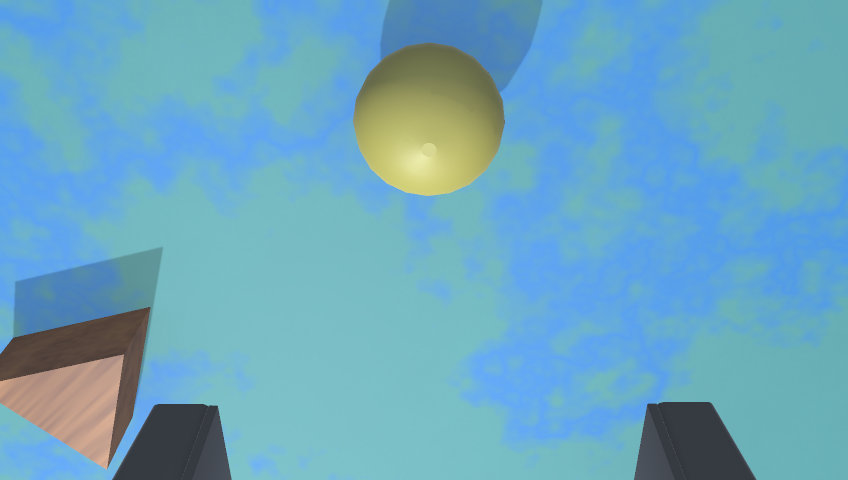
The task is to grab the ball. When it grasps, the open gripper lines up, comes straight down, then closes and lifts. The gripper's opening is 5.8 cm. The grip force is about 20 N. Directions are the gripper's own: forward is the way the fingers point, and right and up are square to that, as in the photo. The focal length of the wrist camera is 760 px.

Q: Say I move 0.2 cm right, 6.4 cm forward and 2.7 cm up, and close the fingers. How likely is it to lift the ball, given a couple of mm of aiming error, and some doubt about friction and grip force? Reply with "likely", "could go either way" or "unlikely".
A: likely

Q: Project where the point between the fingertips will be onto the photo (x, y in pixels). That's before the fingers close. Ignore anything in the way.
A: (438, 119)

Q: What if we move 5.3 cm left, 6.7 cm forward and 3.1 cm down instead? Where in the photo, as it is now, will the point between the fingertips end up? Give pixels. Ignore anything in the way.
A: (208, 345)
